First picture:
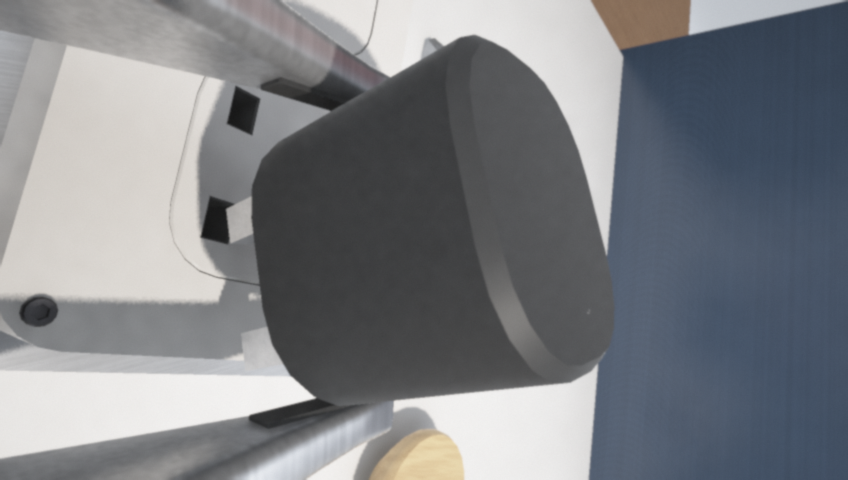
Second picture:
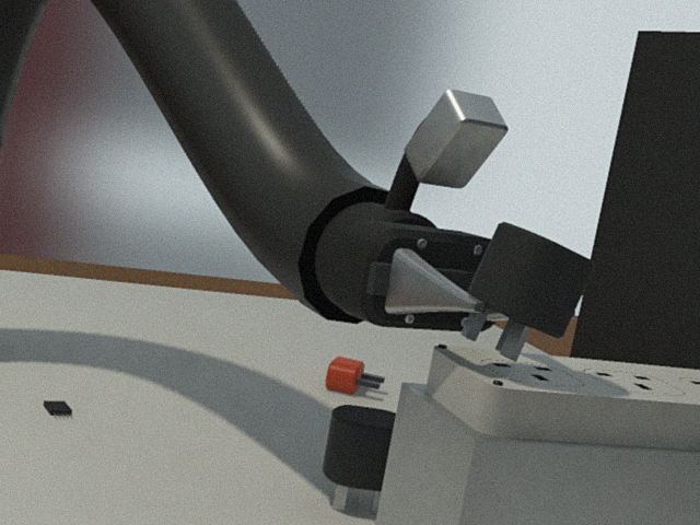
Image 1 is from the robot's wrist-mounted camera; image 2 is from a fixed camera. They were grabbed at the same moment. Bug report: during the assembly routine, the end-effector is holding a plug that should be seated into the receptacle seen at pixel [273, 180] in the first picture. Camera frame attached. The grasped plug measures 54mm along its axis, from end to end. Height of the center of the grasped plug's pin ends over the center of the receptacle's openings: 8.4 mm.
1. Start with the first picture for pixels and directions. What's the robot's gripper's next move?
Swing the plug's tail end 15 degrees toward the bottom of the picture and 3 degrees to the near side, pivoting on its leading end. Turn it 11 degrees clockwise, as seen from its tail end. Shift the plug 20.8 mm toward the top of the picture and 2.9 mm to the far side. Then push it straight in.
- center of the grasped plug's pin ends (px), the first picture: (287, 286)
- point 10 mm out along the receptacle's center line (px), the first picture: (304, 177)
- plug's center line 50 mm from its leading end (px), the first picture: (523, 211)
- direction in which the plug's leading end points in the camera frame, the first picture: [-0.80, 0.25, 0.55]
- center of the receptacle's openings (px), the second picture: (532, 372)
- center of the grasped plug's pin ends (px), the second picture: (497, 352)
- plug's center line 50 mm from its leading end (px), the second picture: (544, 250)
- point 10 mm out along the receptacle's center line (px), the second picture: (536, 351)
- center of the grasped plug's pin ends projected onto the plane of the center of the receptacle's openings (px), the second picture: (493, 370)
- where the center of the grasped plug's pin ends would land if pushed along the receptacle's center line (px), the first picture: (261, 283)
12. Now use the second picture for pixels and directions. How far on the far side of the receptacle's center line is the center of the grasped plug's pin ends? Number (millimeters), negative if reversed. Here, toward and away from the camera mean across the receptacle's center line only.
-12.4
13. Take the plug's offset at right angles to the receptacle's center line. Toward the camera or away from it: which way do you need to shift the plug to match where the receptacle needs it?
Away
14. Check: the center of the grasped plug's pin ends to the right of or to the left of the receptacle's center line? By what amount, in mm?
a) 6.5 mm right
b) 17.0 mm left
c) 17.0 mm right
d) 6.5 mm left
b
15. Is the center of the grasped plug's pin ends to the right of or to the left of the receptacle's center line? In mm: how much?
left, 17.0 mm
